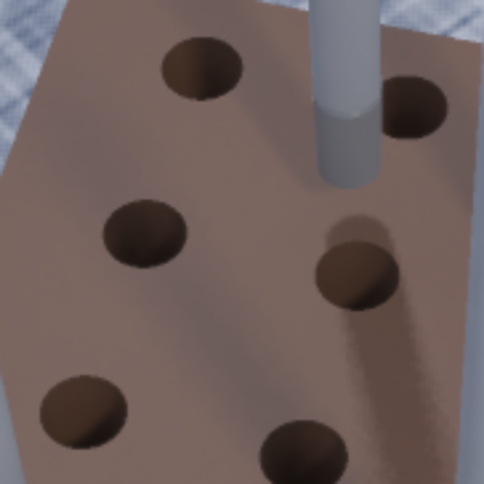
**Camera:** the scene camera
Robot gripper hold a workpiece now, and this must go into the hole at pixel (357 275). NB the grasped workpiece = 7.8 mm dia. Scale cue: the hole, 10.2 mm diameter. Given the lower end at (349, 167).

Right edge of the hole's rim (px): (400, 275)
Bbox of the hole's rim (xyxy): [314, 241, 399, 310]
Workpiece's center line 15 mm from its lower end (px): (346, 84)
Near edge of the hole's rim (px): (357, 310)
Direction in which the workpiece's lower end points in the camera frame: [0.01, 0.43, 0.90]
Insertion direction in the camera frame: [-0.01, 0.45, 0.90]
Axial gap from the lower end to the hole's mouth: 7 mm
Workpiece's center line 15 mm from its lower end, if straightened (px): (348, 82)
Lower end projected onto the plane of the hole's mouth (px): (349, 206)
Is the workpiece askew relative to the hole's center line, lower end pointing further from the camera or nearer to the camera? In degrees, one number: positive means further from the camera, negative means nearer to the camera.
1.0
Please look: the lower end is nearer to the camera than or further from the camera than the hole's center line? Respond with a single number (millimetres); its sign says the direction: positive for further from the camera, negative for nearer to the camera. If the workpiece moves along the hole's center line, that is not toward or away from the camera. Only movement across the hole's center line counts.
10
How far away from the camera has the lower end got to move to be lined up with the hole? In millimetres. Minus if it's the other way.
-10
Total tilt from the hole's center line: 1.3 degrees
